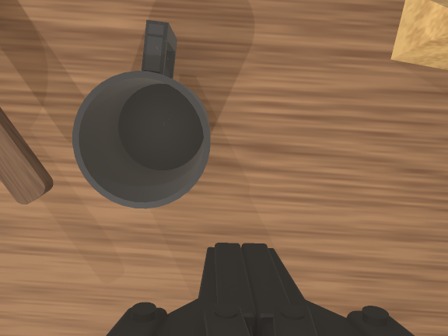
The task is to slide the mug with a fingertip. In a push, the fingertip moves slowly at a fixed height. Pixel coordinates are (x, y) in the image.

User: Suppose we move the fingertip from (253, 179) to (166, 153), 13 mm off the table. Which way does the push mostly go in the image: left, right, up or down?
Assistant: left

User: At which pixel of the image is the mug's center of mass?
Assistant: (155, 122)

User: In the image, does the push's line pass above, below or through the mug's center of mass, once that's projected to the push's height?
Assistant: Below it

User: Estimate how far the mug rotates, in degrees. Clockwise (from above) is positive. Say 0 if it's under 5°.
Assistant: 51
